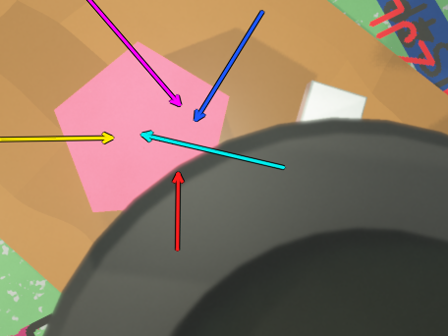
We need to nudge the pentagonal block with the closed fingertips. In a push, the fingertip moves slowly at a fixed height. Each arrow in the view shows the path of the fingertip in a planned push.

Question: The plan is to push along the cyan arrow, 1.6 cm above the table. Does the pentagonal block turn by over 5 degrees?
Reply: No.

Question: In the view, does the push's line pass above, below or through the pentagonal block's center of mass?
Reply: Through it

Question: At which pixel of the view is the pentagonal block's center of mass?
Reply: (148, 134)

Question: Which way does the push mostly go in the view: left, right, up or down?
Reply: left

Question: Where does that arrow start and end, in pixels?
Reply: From (283, 167) to (142, 134)
